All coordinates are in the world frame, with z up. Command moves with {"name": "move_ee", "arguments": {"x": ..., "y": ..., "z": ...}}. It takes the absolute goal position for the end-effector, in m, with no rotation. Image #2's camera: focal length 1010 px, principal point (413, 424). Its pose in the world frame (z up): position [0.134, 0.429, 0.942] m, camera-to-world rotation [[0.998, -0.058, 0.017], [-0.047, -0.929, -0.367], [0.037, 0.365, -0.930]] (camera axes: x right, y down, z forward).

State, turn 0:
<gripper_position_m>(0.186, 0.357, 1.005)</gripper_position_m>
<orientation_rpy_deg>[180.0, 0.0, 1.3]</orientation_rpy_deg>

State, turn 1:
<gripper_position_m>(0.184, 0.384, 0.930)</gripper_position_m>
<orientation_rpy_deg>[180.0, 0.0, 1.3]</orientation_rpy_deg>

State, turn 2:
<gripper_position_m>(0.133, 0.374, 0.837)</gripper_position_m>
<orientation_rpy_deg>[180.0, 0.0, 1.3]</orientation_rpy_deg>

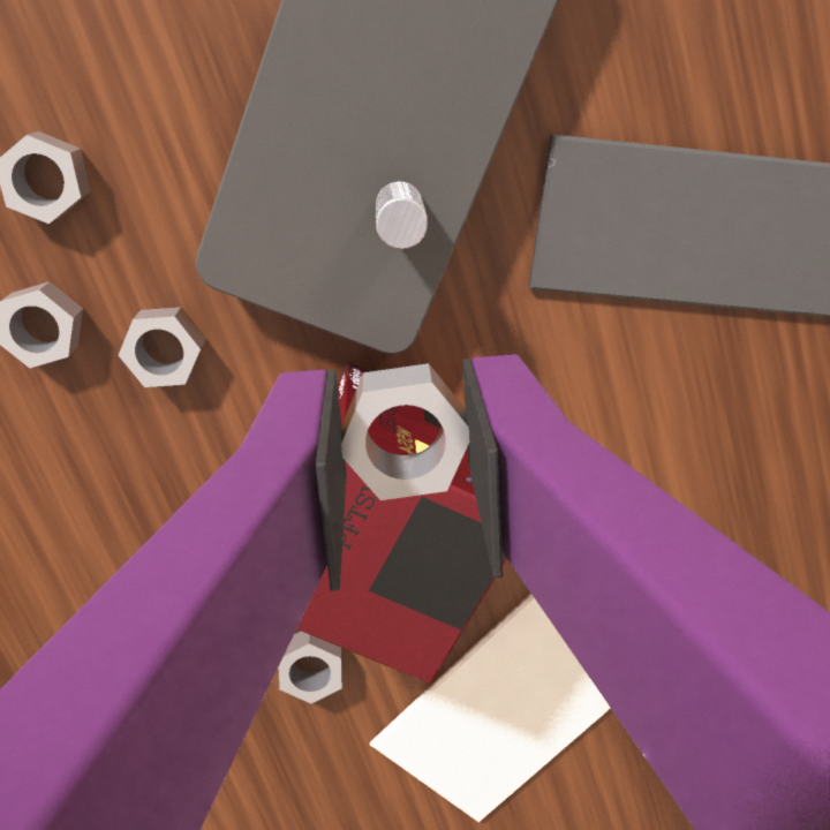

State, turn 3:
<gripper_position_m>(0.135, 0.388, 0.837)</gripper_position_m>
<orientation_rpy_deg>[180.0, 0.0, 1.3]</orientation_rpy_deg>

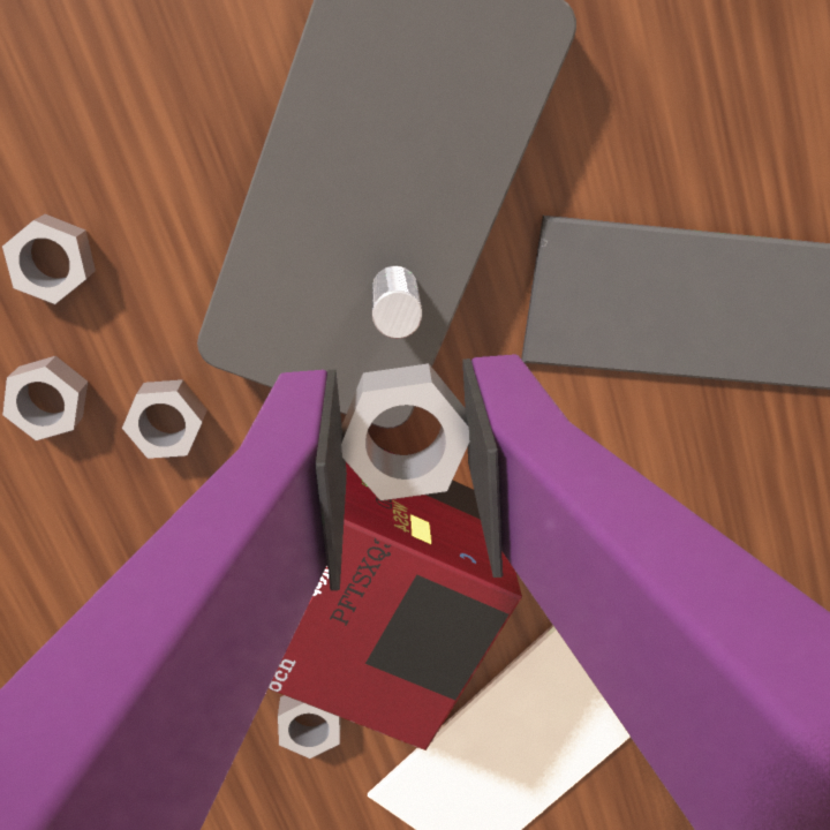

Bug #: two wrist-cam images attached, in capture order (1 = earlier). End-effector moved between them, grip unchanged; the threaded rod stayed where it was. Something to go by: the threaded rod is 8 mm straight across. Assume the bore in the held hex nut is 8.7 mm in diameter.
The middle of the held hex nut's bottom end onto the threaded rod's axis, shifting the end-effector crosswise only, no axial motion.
{"name": "move_ee", "arguments": {"x": 0.135, "y": 0.388, "z": 0.837}}
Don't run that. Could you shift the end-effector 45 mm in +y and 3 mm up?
{"name": "move_ee", "arguments": {"x": 0.135, "y": 0.433, "z": 0.840}}
